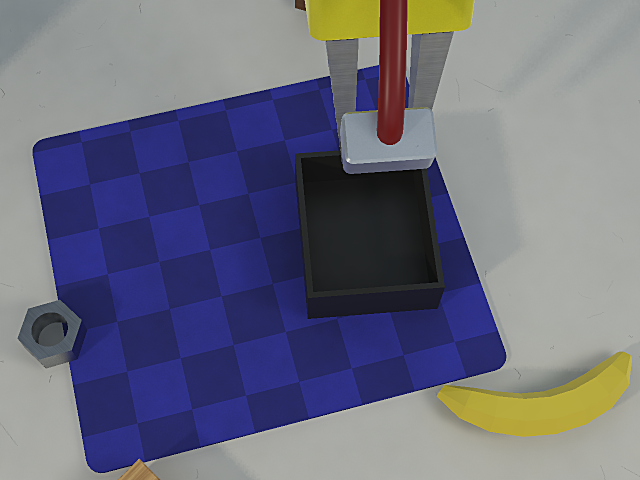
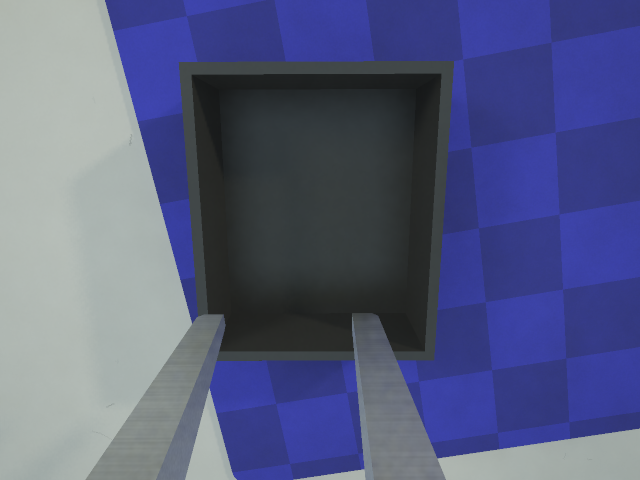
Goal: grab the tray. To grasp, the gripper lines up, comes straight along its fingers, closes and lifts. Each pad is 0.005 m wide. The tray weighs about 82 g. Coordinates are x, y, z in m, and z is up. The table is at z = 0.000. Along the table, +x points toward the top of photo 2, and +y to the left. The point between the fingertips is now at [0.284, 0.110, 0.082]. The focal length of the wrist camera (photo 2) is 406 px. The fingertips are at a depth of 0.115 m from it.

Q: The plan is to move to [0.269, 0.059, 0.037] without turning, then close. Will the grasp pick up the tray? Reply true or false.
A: true

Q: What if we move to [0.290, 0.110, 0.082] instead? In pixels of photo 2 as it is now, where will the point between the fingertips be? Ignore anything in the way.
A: [287, 296]

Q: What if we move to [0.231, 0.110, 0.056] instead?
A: [296, 420]
